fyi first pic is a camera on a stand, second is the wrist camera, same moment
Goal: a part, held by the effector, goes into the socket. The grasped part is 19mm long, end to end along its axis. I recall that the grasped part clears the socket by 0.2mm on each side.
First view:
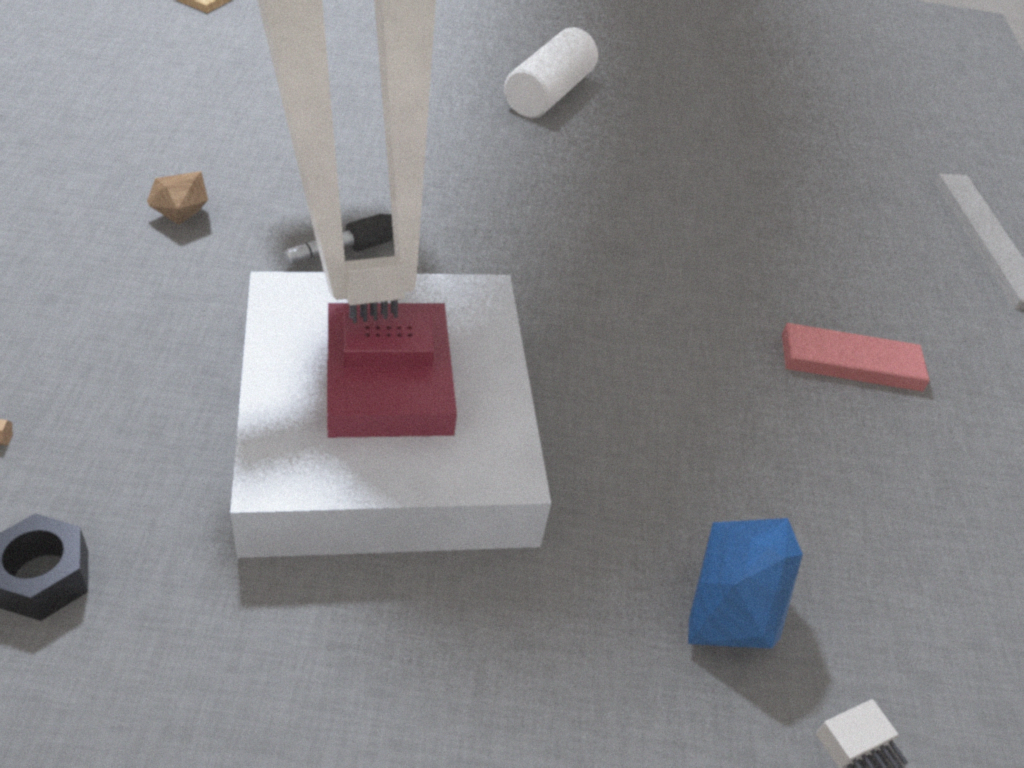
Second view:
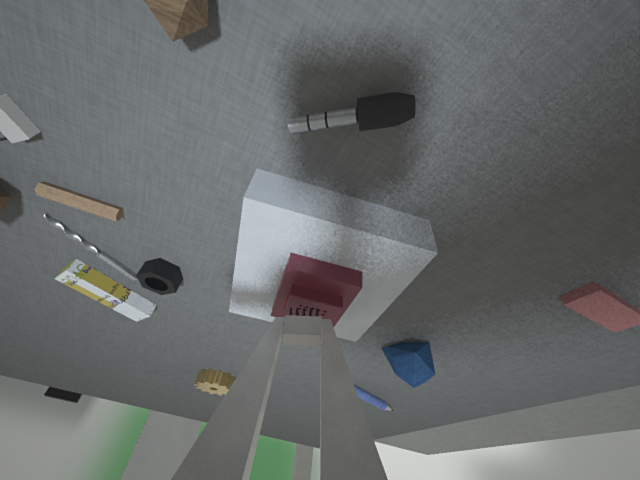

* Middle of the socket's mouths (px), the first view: [388, 330]
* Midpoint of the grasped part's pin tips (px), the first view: [373, 317]
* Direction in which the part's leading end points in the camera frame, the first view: [-0.07, 0.86, 0.50]
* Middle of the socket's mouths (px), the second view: [312, 310]
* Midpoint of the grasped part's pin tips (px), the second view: [304, 311]
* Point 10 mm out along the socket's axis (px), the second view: [309, 326]
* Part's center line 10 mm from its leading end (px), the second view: [302, 325]
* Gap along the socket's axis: 0.3 cm
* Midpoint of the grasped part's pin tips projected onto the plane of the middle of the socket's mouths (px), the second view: [304, 305]
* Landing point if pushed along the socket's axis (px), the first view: [373, 324]
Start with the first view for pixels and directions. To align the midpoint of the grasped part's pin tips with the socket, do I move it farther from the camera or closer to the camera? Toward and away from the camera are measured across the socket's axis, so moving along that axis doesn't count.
Closer
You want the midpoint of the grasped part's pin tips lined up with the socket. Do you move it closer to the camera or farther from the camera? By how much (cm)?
0.3 cm closer
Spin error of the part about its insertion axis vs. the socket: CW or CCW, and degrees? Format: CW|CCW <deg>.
CCW 16
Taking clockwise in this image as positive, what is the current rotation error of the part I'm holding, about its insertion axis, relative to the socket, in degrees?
-16°
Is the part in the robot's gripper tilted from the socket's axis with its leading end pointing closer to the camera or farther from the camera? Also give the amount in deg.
16° closer
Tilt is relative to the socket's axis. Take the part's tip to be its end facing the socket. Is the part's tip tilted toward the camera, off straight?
Yes.
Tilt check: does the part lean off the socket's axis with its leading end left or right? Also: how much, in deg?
1° right
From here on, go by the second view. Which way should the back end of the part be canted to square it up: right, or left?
It should be canted left.
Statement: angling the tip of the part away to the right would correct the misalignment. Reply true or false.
true
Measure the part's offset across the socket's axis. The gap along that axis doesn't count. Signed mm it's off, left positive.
4 mm
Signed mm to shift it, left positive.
-4 mm
